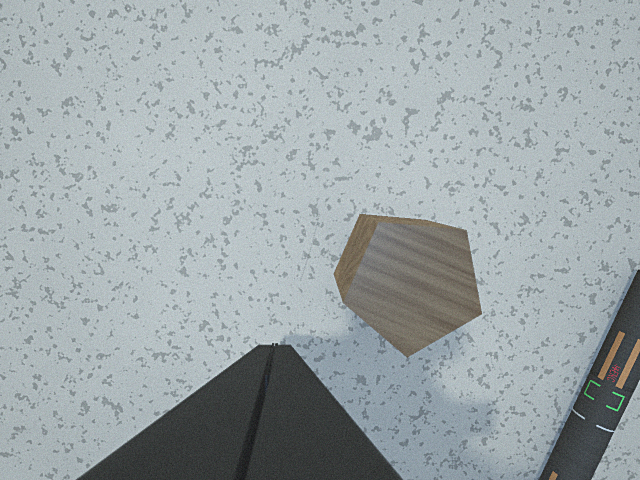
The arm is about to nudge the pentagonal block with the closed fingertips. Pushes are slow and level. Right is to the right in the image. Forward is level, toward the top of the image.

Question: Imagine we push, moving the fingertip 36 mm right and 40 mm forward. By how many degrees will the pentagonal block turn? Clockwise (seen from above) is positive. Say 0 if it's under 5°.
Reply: 52

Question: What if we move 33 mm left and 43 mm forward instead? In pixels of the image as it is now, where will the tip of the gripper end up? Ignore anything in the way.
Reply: (170, 232)

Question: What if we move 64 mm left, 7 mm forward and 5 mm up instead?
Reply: (67, 347)

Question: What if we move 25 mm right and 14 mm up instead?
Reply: (353, 377)

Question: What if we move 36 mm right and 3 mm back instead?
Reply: (382, 367)

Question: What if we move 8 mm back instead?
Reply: (275, 383)

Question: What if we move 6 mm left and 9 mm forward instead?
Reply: (256, 335)
